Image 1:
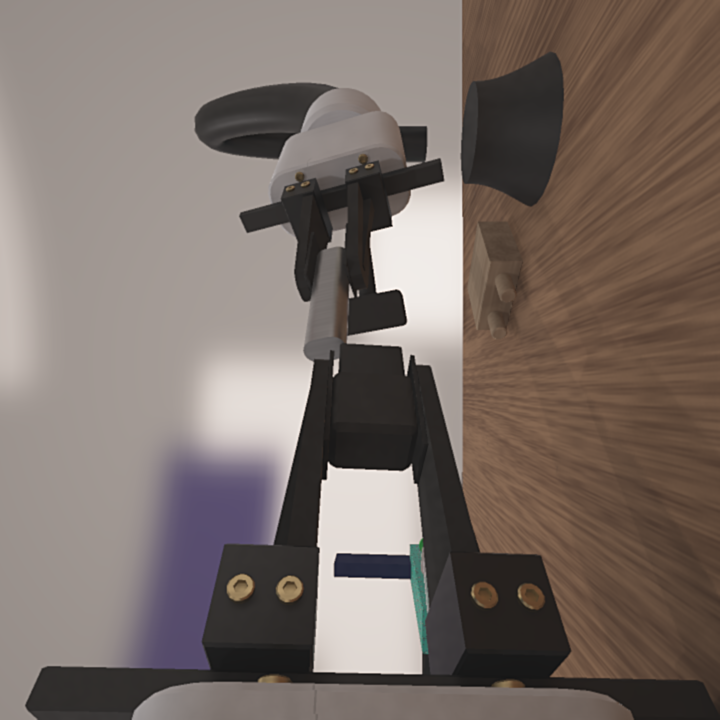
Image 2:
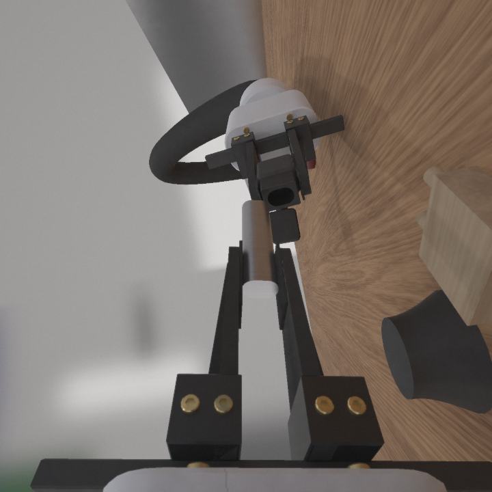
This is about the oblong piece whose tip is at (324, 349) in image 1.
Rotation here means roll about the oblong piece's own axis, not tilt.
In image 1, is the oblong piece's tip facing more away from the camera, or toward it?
toward
